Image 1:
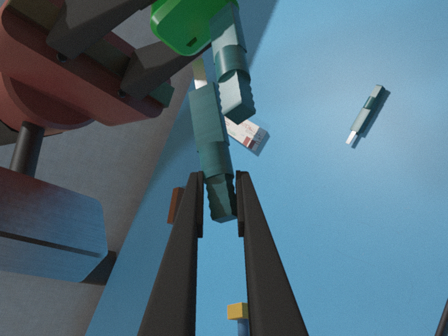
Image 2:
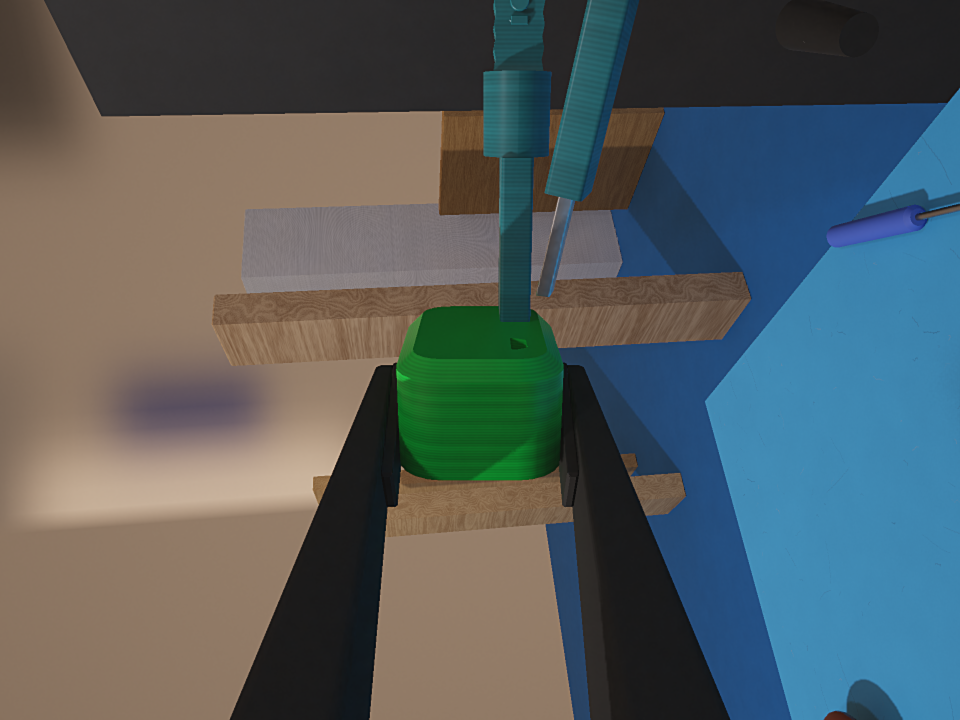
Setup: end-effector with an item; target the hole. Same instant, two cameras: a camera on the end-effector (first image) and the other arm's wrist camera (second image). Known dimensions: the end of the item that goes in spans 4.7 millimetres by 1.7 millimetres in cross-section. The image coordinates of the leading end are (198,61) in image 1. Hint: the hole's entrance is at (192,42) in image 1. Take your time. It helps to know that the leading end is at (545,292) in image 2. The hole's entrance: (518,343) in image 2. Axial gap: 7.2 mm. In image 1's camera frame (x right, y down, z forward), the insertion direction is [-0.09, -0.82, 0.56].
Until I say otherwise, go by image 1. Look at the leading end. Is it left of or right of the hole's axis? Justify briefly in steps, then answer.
Leading end at (198,61), hole at (192,42)
Gap along the axis ≈ 7.2 mm
Pushed straight in, it lands at (197,49)
Its miss has a component of 4.2 px right
Scale that way ≈ 2.64 px/mm
Offset = 4.2 / 2.64 = 1.6 mm
=> Right
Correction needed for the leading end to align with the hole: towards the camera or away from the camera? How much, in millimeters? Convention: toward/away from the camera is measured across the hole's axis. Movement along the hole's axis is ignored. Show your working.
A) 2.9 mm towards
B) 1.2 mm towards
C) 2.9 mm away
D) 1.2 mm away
Image 1: leading end at (198,61), hole at (192,42)
Image 2: leading end at (545,292), hole at (518,343)
Let g be the gap along the axis, d the offset away from image 1's camera, and s the offset to the right in image 1
s ≈ 1.6 mm
In image 1 it looks 6.6 mm out along the axis: 0.58 g + 0.82 d - 0.01 s = 6.6
In image 2 it looks 6.7 mm out along the axis: 0.95 g - 0.19 d + 0.24 s = 6.7
Solving: g = 7.2 mm, d = 2.9 mm
=> A
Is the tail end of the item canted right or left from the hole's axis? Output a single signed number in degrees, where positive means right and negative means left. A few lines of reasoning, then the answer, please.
Leading end at (198,61)
50 mm back along its center line: (220,186)
If it were straight, that would be at (206,173)
The difference has a component of 13.0 px right
At about 3.32 px/mm, that's 13.0 / 3.32 = 3.9 mm
Its tail end leans asin(3.9 / 50) = 4° that way, so its leading end points left
=> 4
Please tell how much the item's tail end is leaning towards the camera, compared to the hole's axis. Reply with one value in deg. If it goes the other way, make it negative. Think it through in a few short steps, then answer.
If it were straight, the item would be seen about 38° from end-on
It's seen about 49° from end-on
Its tail end leans 49 - 38 = 11° away from the camera, so its leading end points towards the camera
=> -11
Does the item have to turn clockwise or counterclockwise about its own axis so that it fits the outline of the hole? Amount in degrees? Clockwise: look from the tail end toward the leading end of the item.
15° counterclockwise
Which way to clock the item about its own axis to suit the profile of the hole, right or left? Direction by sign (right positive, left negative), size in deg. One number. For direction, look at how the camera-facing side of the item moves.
-15
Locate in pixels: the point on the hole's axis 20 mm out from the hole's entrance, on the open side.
(194,78)
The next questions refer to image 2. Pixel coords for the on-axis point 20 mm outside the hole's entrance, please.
(521,191)
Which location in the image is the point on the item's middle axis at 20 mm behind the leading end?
(582,135)
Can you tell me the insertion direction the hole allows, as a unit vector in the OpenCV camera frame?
[0.00, 0.94, 0.33]
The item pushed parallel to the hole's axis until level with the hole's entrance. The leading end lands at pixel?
(543,345)
